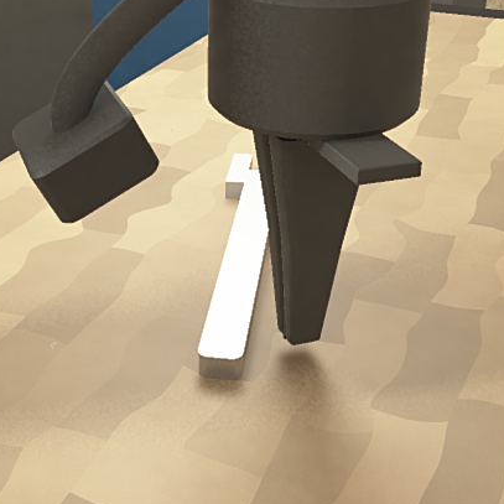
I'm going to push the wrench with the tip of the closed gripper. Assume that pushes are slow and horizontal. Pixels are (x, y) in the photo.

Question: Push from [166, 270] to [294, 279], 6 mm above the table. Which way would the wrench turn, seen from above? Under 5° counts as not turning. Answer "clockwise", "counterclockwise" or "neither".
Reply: counterclockwise
